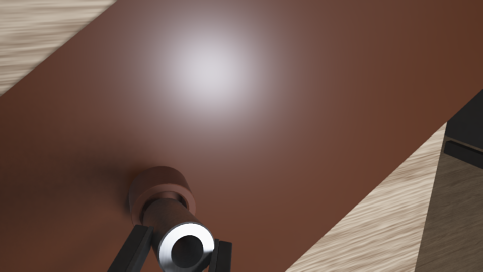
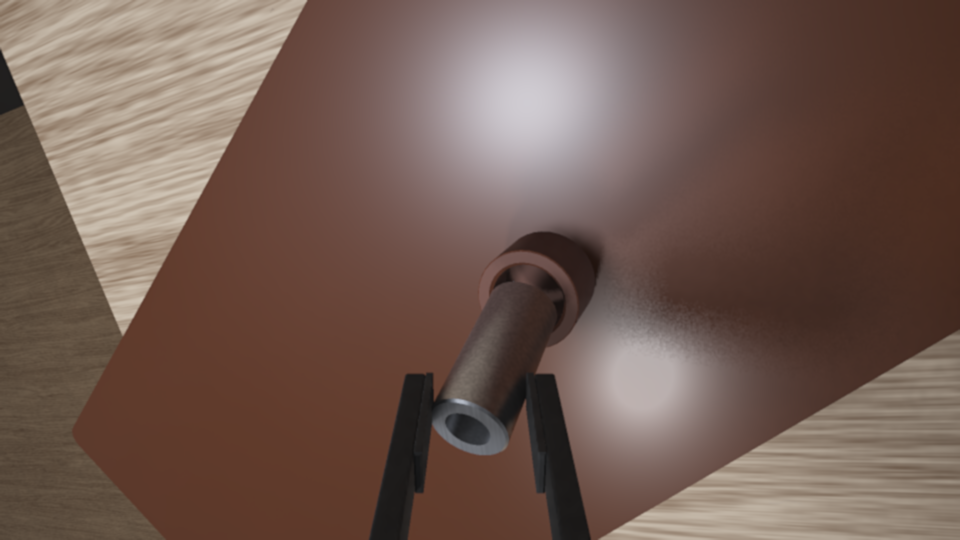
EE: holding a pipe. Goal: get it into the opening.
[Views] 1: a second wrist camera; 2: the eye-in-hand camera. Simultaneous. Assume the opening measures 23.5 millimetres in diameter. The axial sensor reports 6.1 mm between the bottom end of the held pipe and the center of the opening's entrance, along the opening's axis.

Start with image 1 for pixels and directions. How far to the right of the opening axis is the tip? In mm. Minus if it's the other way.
-1
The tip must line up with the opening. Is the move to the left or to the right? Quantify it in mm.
right, 1 mm
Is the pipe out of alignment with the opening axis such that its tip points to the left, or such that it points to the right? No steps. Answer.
left
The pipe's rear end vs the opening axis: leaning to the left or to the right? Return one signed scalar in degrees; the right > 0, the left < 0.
6
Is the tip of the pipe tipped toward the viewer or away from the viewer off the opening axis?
away
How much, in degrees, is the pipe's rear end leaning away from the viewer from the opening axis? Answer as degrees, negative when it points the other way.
-18
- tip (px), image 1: (165, 219)
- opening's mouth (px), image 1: (165, 212)
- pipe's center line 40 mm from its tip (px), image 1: (183, 246)
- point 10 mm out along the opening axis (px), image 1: (168, 223)
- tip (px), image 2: (522, 309)
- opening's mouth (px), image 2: (526, 301)
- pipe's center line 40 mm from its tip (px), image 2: (476, 411)
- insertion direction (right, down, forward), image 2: [0.39, -0.32, 0.86]
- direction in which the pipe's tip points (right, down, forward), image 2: [0.35, -0.61, 0.71]
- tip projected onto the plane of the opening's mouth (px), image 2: (529, 301)
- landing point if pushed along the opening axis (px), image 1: (163, 212)
